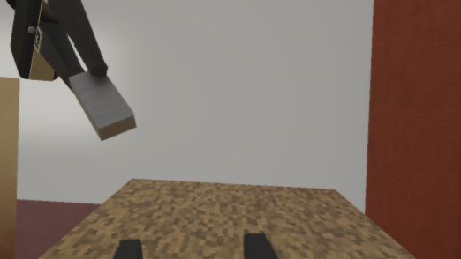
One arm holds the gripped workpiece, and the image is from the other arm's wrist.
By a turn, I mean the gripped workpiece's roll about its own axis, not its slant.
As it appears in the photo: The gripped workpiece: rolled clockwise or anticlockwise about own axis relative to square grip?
Anticlockwise
